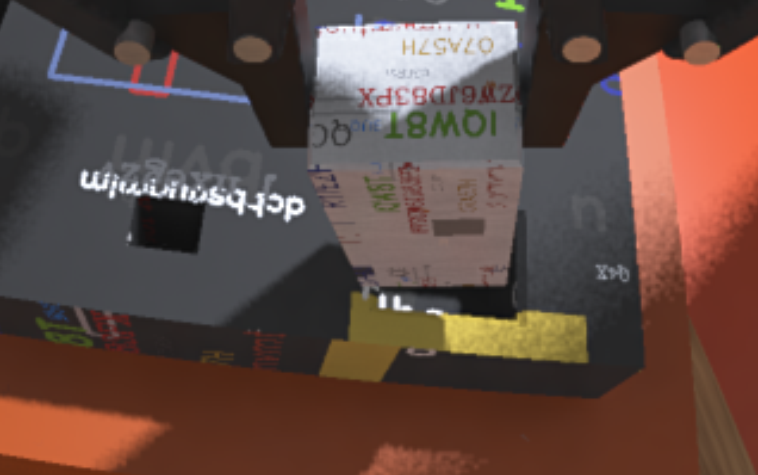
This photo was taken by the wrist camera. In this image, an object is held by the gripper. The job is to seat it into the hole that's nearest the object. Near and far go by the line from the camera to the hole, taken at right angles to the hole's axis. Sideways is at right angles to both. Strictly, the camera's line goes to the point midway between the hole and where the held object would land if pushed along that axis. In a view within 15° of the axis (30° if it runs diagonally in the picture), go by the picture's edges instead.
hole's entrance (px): (451, 258)
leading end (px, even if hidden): (433, 233)
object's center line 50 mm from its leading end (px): (419, 127)
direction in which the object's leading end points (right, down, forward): [0.06, 0.34, 0.94]
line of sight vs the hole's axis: 27°
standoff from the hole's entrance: 16.0 mm
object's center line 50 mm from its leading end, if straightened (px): (506, 93)
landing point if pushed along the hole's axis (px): (417, 264)
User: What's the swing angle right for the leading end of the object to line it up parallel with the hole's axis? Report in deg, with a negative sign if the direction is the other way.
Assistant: -10
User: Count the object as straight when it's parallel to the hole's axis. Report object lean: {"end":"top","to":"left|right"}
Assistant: {"end":"top","to":"left"}
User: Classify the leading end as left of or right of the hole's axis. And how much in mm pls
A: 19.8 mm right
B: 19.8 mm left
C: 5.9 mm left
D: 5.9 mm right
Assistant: C
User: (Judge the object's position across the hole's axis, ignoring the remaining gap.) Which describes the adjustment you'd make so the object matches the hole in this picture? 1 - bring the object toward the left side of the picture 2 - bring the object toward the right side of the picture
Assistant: 2
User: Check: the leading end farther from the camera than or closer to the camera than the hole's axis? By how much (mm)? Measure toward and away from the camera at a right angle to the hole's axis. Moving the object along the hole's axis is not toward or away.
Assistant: closer, 5.4 mm
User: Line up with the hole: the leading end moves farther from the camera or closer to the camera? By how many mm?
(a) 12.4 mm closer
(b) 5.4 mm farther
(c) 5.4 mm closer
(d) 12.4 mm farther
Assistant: b
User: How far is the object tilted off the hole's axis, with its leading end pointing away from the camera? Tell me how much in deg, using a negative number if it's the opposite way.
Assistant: 14
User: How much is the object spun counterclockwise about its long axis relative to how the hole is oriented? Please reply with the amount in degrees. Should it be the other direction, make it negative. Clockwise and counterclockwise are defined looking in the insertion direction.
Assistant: 3
